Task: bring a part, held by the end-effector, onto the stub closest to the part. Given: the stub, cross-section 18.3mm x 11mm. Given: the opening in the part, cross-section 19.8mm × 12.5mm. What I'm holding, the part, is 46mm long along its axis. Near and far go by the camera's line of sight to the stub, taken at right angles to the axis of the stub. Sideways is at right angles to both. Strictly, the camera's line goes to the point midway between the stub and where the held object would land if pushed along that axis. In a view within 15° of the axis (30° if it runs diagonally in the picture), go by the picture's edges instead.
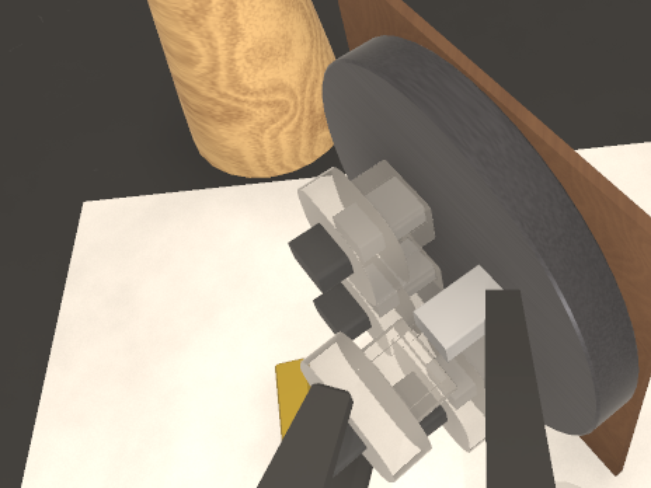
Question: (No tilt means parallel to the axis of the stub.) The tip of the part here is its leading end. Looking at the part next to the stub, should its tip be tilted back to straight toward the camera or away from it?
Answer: Its tip should be tilted back toward the camera.
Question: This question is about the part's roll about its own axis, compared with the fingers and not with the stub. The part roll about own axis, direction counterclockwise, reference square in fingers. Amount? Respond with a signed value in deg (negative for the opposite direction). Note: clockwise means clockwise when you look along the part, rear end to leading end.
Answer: -22
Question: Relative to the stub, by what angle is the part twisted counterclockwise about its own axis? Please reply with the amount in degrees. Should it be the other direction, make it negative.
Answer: -22
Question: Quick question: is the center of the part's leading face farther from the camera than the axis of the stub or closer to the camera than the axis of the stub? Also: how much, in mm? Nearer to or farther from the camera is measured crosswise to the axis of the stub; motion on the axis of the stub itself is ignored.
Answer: Can't tell exactly from this view: probably between 3 mm closer and 7 mm farther. I'd look again from closer, or from another side.
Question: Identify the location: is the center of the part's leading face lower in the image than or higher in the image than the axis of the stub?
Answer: lower
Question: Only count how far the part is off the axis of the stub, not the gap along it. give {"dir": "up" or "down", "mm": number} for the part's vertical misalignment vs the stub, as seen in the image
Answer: {"dir": "down", "mm": 4}
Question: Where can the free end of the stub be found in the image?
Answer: (430, 336)
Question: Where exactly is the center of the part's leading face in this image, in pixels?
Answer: (424, 356)
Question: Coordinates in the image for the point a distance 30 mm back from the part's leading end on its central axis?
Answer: (353, 416)
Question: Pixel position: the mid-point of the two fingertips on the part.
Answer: (347, 419)
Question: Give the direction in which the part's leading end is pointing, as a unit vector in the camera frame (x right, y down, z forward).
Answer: [0.75, -0.56, 0.35]
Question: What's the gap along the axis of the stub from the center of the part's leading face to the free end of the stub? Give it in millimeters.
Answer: 5 mm
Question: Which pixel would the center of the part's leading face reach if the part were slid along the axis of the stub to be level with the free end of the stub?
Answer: (436, 347)
